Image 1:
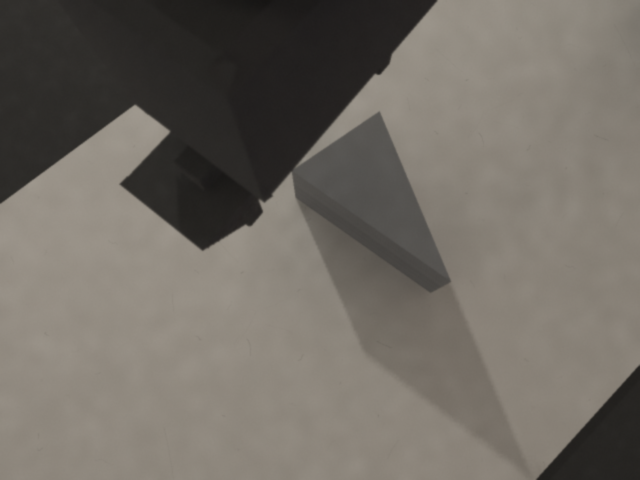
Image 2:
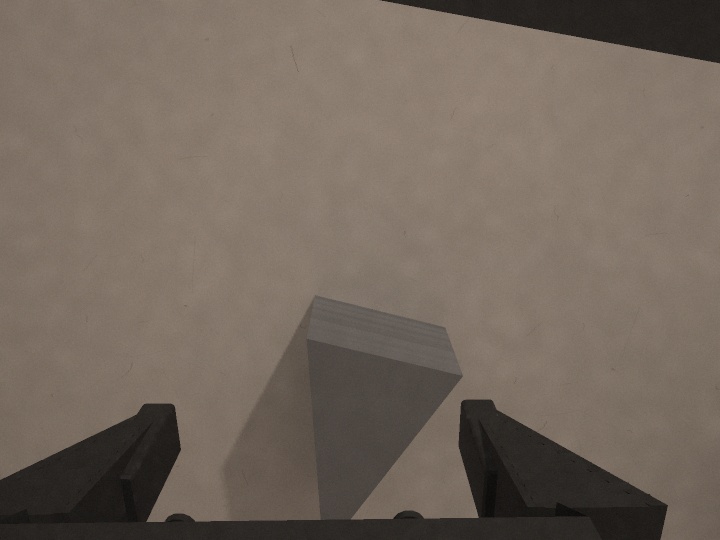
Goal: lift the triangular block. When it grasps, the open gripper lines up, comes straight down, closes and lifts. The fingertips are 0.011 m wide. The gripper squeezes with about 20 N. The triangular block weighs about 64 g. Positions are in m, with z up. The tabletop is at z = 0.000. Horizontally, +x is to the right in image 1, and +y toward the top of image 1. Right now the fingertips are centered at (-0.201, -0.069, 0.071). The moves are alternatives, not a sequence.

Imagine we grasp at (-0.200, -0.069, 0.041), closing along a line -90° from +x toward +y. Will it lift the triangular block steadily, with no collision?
No.

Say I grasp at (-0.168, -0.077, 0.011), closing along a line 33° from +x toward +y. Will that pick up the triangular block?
Yes.

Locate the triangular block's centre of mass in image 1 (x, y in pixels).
(368, 198)

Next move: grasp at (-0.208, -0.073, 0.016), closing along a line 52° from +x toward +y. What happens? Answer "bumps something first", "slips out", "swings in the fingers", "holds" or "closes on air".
bumps something first

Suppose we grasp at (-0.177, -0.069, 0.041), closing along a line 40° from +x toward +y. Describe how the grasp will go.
The fingers miss it, and close on air.

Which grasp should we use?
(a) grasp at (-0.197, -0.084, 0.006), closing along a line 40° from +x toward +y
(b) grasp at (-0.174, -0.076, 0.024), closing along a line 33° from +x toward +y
(b)

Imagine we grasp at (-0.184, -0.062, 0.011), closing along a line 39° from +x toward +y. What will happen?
It's held firmly, and lifts cleanly.
